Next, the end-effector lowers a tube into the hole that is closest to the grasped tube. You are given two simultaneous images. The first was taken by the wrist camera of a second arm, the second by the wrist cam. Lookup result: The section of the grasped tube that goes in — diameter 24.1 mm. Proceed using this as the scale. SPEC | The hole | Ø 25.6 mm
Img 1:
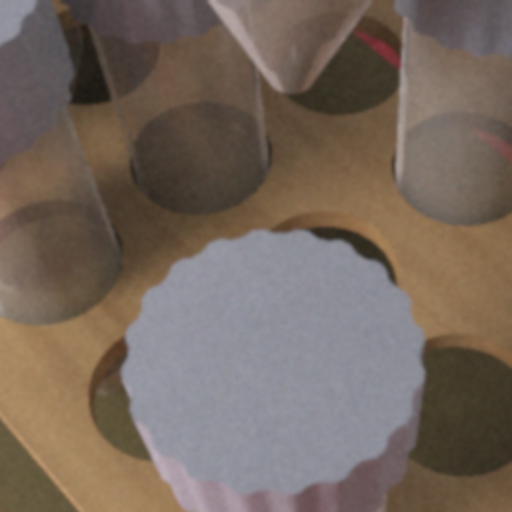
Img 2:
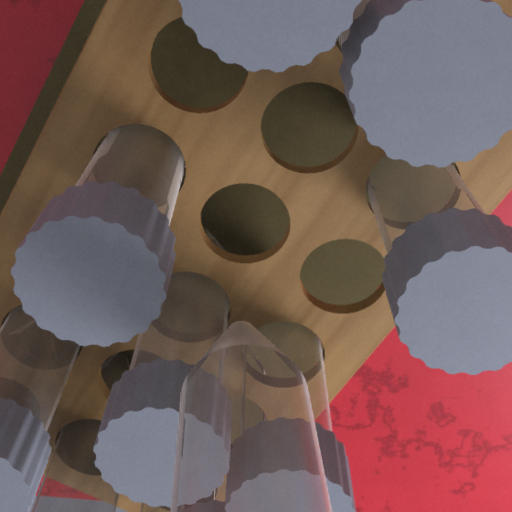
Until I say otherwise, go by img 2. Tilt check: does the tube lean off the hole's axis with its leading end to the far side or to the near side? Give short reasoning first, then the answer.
Leading end at (241, 332)
30 mm back along its center line: (246, 431)
If it were straight, that would be at (235, 441)
The difference has a component of 10.3 px to the near side
At about 4.25 px/mm, that's 10.3 / 4.25 = 2.4 mm
Its tail end leans asin(2.4 / 30) = 5° that way, so its leading end points to the far side
=> far side
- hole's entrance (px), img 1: (323, 272)
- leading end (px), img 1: (291, 74)
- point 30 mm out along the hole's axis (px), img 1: (316, 150)
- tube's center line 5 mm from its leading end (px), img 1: (290, 46)
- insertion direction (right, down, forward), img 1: [0.00, 0.39, 0.92]
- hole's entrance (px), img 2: (244, 224)
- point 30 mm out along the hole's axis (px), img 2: (241, 286)
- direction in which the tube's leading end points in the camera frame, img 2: [-0.03, -0.32, 0.95]
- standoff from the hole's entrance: 43.6 mm
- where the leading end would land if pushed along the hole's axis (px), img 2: (245, 232)
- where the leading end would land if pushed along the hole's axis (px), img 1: (307, 270)

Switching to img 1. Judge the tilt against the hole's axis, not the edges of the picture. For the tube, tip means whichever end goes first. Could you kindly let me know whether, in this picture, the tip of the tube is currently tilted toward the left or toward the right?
The tip is tilted toward the left.

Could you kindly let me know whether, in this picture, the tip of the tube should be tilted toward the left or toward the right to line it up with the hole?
The tip should be tilted toward the right.

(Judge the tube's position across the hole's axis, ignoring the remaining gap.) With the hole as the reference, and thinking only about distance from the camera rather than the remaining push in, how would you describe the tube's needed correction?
Closer to the camera

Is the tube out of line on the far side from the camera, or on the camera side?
On the far side from the camera, 0.7 mm.
